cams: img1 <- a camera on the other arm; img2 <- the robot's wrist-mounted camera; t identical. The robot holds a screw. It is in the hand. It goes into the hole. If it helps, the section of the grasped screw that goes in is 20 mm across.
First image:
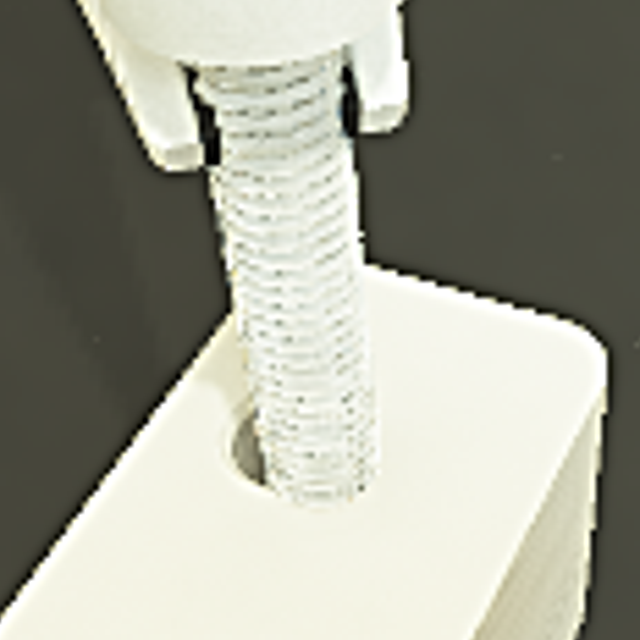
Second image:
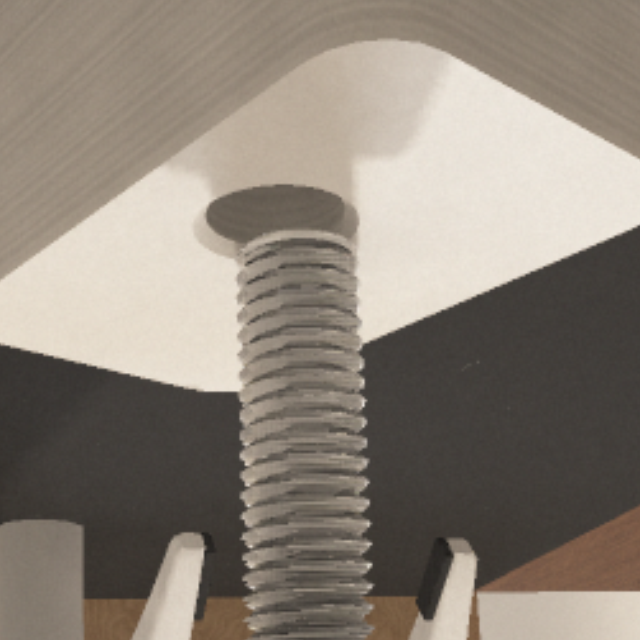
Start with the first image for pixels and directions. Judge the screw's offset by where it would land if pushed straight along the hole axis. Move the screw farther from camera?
Yes

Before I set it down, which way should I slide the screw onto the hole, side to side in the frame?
Left

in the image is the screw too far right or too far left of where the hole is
too far right
